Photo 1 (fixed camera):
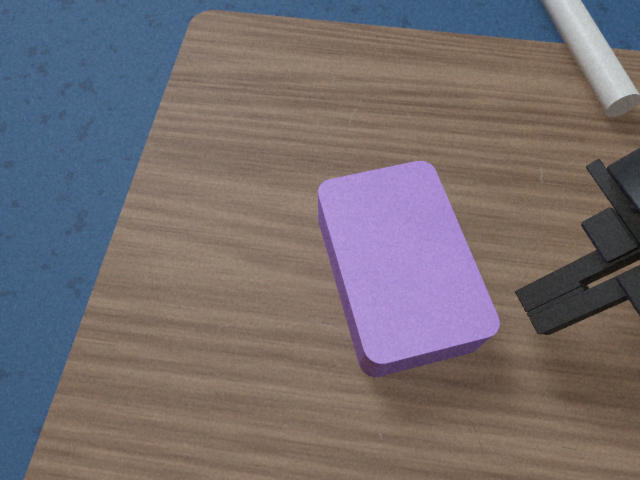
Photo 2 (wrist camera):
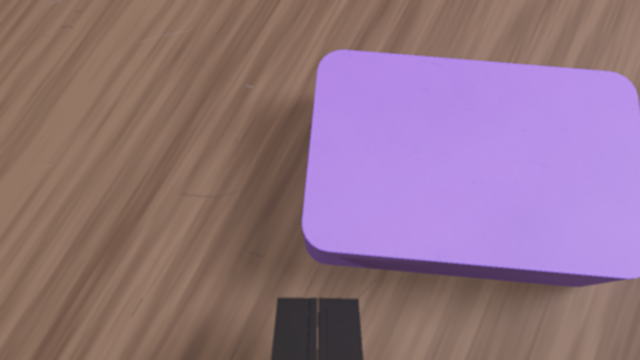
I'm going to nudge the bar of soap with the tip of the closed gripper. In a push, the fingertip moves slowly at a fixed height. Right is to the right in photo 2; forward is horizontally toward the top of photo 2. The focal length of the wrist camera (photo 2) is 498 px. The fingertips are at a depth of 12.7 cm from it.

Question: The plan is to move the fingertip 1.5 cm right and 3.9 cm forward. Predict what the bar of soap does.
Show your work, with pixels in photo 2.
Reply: The push goes from (317, 319) to (371, 172).
In photo 2, it goes mostly up.
The center of mass is at (463, 171). Projected to the push's height, it's at (470, 163).
The push's line passes left of the center of mass.
Pushing up, left of the center of mass, turns it clockwise.
Answer: It slides, and turns clockwise by about 20° (seen from above).

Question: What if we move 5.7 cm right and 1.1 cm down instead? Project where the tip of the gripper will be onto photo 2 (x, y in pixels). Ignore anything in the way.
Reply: (524, 320)

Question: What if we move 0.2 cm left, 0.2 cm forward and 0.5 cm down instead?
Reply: (308, 313)

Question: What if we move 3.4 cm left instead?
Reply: (182, 319)
